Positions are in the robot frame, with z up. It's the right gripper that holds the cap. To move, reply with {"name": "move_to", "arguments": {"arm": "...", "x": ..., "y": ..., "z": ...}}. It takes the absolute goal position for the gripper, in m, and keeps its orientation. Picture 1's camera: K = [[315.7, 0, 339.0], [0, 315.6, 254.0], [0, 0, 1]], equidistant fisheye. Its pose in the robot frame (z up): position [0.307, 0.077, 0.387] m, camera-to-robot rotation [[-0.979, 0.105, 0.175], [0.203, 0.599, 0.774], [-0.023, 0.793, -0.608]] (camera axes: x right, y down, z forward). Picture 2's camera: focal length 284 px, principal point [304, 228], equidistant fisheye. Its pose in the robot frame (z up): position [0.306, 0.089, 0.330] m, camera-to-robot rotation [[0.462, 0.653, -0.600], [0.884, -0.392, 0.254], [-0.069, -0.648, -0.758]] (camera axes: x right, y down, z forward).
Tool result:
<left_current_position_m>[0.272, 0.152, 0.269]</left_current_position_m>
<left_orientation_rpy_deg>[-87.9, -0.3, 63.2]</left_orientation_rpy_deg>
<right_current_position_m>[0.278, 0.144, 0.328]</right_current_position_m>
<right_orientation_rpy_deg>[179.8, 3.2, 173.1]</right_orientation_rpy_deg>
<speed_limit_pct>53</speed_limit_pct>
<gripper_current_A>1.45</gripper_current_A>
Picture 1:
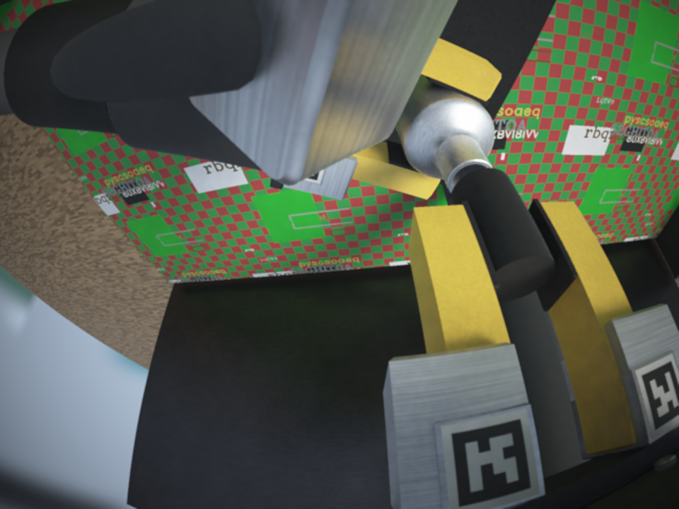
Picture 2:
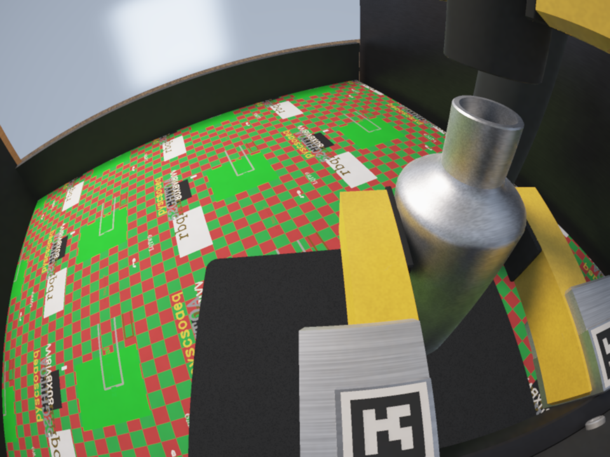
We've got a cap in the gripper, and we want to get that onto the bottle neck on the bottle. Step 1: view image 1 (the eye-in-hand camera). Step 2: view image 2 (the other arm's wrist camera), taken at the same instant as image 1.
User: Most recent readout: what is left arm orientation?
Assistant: [-87.9, -0.3, 63.2]
